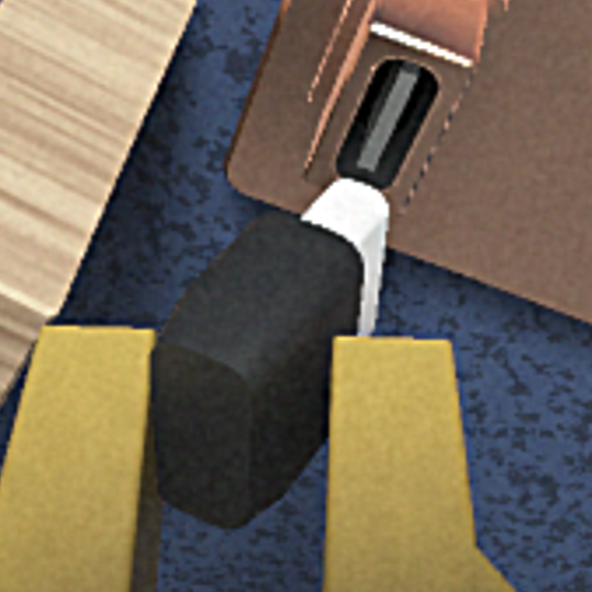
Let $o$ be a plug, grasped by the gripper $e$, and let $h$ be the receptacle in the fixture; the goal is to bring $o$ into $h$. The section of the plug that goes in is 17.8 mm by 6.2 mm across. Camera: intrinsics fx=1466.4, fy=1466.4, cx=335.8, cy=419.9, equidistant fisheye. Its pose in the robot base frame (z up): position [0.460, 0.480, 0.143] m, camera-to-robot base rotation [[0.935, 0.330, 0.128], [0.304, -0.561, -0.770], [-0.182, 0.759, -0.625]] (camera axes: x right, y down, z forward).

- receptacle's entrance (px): [385, 126]
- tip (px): [353, 259]
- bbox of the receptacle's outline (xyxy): [328, 51, 446, 197]
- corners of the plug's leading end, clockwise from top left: [331, 172], [391, 193], [373, 341], [318, 320]
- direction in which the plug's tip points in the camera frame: [0.44, -0.59, 0.68]
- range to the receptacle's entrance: 15.5 cm
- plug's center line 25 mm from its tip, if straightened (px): [301, 463]
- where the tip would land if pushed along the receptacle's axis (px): [386, 130]
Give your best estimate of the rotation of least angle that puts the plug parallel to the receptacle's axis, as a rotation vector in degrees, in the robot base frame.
[3, 18, 0]
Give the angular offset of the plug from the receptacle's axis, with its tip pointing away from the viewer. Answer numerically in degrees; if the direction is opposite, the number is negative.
+6
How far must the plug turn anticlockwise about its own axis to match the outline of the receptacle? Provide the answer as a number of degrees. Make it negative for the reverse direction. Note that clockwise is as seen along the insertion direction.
-16
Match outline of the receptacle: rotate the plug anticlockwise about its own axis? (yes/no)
no
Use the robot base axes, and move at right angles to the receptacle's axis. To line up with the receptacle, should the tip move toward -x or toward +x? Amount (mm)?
-x, 0.3 mm
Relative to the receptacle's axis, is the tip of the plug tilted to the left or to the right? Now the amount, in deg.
right, 17°
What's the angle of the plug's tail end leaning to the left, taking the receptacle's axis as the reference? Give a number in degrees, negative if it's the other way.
+17
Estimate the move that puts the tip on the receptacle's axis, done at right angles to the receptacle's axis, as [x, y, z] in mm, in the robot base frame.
[-0.3, 0.4, 0.0]
